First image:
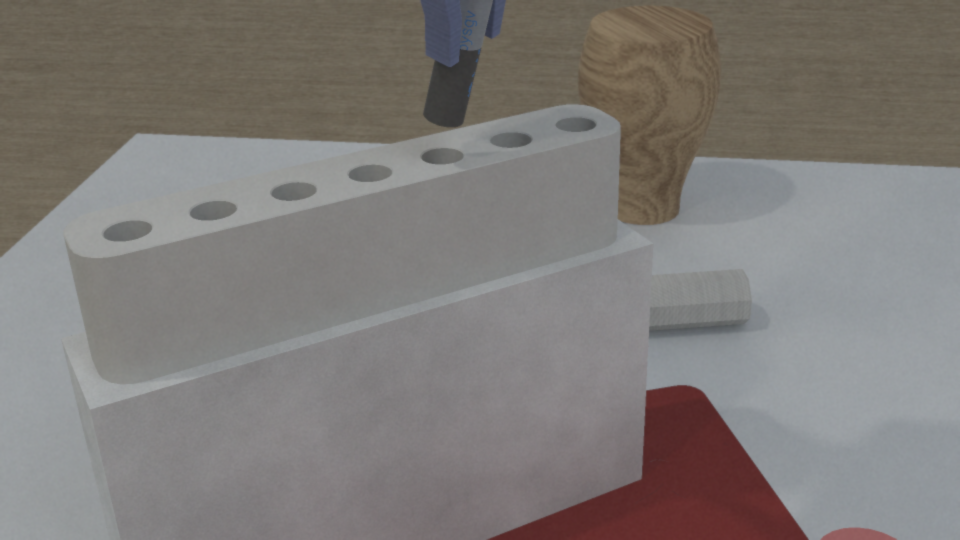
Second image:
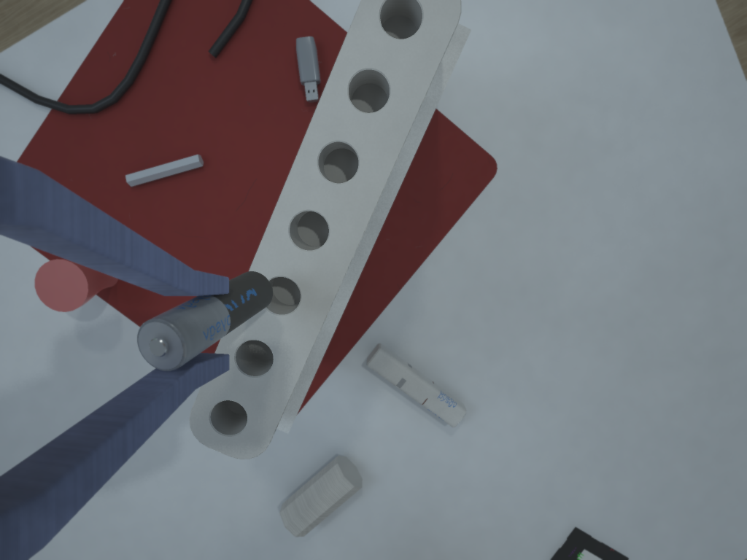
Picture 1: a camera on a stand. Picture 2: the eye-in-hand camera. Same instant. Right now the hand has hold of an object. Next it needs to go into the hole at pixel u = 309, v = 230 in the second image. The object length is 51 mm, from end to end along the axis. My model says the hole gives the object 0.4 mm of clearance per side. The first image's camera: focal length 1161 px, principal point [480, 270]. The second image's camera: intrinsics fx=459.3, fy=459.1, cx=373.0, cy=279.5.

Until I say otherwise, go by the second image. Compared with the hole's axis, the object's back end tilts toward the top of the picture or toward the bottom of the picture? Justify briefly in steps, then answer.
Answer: Leading end at [254, 290]
50 mm back along its center line: [160, 346]
If it were straight, that would be at [202, 326]
The difference has a component of 21.3 px toward the bottom of the picture
At about 3.89 px/mm, that's 21.3 / 3.89 = 5.5 mm
Its back end leans asin(5.5 / 50) = 6° that way, so its leading end points toward the top of the picture
So: Down
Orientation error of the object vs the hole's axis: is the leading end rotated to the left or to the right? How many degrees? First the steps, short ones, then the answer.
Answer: Leading end at [254, 290]
50 mm back along its center line: [160, 346]
If it were straight, that would be at [202, 326]
The difference has a component of 46.0 px to the left
At about 4.0 px/mm, that's 46.0 / 4.0 = 11.5 mm
Its back end leans asin(11.5 / 50) = 13° that way, so its leading end points to the right
So: 13 deg right
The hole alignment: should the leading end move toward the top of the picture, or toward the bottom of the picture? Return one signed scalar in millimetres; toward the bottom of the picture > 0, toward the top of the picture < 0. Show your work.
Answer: Leading end at [254, 290], hole at [309, 230]
Gap along the axis ≈ 17.1 mm
Pushed straight in, it lands at [266, 282]
Its miss has a component of 51.8 px toward the bottom of the picture
Scale that way ≈ 2.57 px/mm
Offset = 51.8 / 2.57 = 20.2 mm
So: -20.2
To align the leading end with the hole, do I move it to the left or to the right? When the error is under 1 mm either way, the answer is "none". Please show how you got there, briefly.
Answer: Leading end at [254, 290], hole at [309, 230]
Gap along the axis ≈ 17.1 mm
Pushed straight in, it lands at [266, 282]
Its miss has a component of 44.5 px to the left
Scale that way ≈ 2.58 px/mm
Offset = 44.5 / 2.58 = 17.2 mm
So: Right
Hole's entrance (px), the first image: [370, 172]
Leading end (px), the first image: [443, 118]
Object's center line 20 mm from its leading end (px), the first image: [455, 65]
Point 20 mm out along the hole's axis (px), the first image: [365, 118]
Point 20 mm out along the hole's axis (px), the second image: [300, 233]
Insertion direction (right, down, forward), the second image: [0.00, -0.16, 0.99]
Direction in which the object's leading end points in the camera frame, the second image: [0.23, -0.26, 0.94]
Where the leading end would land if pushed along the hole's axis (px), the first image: [445, 164]
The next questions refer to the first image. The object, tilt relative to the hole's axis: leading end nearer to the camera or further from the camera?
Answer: Further
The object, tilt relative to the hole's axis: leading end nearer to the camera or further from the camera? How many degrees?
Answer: 4 deg further
